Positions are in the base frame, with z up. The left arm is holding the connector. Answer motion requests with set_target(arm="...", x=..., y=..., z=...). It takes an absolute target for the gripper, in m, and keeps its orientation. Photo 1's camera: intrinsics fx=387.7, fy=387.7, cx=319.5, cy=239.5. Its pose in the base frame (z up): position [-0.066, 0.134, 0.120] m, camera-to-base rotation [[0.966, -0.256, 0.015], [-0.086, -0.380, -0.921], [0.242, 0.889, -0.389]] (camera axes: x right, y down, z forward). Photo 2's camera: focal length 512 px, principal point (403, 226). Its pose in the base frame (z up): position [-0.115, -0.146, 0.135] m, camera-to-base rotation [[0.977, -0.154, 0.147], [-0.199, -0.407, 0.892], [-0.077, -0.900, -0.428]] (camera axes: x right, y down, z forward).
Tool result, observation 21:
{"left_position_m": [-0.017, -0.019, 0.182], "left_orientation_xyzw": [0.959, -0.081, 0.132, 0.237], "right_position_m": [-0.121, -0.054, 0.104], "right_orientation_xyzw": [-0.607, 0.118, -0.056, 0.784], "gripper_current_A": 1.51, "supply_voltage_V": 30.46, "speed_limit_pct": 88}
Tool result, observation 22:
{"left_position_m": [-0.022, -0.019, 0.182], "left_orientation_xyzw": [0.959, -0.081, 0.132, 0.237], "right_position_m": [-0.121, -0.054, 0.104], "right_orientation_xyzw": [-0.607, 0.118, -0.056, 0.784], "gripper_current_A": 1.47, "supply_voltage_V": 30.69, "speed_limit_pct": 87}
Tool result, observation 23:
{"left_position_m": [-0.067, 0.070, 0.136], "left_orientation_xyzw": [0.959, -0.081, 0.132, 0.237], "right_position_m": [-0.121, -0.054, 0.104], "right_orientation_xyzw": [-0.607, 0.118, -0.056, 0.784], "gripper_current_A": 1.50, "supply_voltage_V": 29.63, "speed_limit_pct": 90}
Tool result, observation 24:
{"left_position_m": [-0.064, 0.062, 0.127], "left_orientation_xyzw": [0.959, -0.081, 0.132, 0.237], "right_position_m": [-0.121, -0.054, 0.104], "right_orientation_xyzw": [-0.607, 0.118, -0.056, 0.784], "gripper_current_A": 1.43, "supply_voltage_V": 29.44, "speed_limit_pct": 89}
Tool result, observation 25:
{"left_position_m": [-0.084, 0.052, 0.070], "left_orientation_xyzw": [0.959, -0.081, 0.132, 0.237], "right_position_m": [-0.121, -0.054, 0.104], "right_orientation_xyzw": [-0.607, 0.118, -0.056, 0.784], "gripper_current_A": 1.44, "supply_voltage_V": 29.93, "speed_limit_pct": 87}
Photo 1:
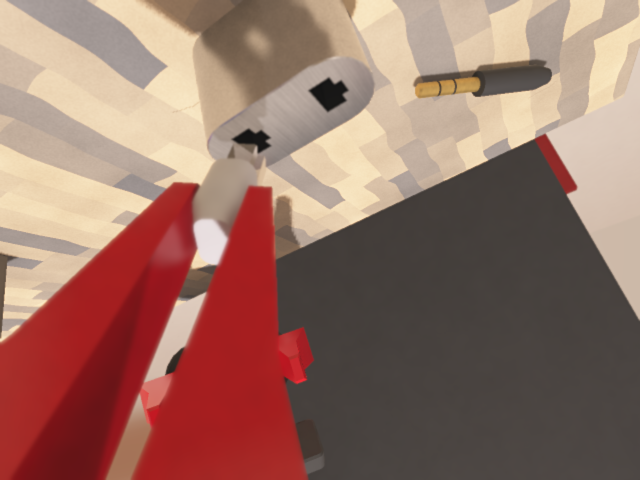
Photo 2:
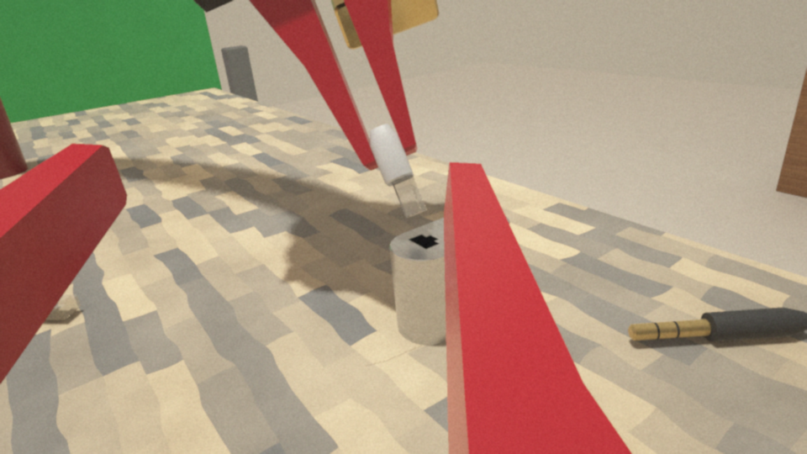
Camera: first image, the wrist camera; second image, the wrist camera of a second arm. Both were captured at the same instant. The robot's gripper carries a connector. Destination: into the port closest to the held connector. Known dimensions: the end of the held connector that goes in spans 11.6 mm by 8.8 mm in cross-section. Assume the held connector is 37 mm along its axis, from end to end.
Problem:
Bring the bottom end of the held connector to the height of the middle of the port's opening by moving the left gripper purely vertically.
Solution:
set_target(arm="left", x=-0.084, y=0.052, z=0.060)
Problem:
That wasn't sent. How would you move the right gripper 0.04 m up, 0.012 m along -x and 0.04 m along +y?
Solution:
set_target(arm="right", x=-0.133, y=-0.014, z=0.144)
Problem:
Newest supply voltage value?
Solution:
29.93 V
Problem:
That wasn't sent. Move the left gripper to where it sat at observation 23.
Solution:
set_target(arm="left", x=-0.067, y=0.070, z=0.136)
